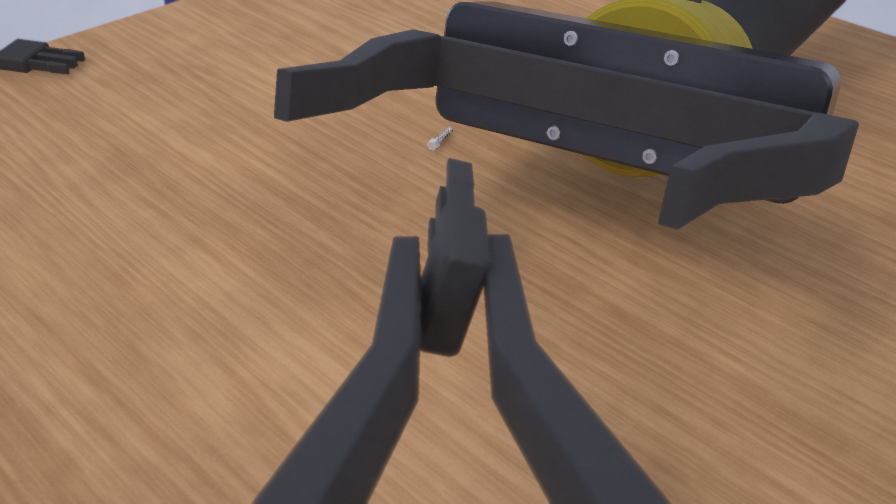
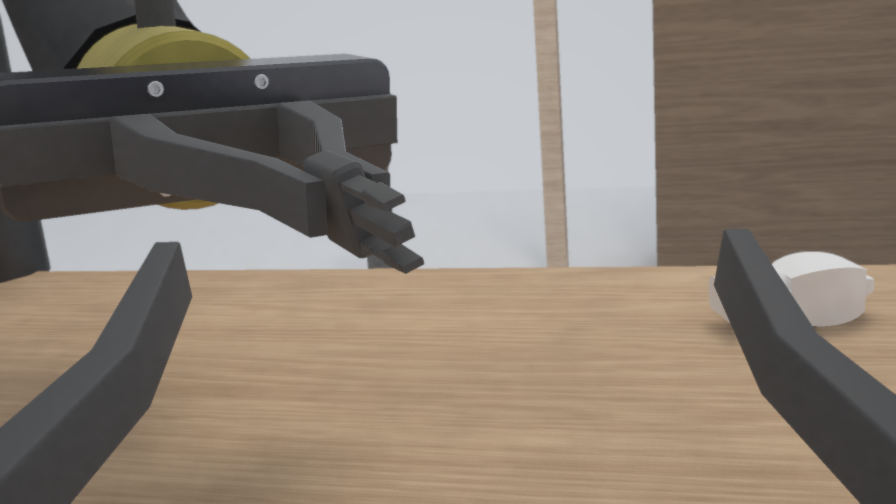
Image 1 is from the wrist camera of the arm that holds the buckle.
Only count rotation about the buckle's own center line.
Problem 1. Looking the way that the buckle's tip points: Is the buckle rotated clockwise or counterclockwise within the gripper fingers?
clockwise

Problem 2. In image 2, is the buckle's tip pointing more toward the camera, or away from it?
toward
